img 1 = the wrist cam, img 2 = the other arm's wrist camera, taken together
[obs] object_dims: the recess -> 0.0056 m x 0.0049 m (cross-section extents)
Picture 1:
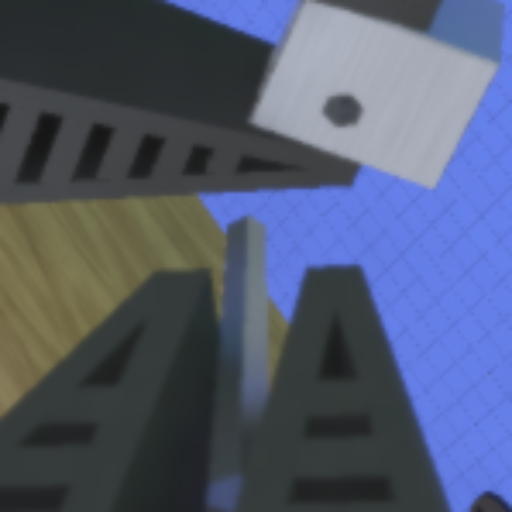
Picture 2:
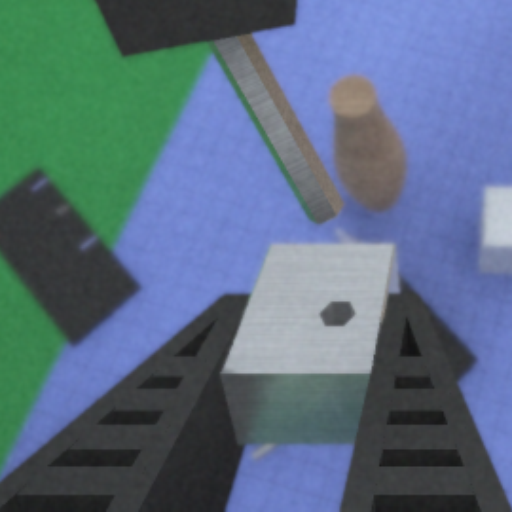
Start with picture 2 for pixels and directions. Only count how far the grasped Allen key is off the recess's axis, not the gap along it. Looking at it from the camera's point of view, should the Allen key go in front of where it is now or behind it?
behind
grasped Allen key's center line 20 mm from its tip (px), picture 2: (254, 82)
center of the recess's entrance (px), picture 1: (343, 110)
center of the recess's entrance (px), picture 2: (337, 313)
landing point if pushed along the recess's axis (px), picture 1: (285, 107)
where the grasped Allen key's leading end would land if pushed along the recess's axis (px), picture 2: (345, 350)
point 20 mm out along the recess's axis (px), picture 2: (323, 209)
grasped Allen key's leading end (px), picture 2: (328, 213)
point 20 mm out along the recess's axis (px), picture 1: (318, 210)
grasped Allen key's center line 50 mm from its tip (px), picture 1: (237, 484)

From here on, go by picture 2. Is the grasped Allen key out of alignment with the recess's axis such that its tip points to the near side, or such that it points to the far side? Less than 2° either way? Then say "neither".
near side
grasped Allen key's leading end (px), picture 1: (246, 235)

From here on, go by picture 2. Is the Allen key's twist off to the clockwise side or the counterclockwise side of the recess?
counterclockwise

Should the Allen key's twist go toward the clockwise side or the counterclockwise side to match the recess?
clockwise

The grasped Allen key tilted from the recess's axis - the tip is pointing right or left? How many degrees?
right, 19°

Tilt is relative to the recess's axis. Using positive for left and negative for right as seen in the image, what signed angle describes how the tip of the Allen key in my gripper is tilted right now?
-19°

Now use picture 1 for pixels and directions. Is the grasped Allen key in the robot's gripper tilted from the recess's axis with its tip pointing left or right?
left

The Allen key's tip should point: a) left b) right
b
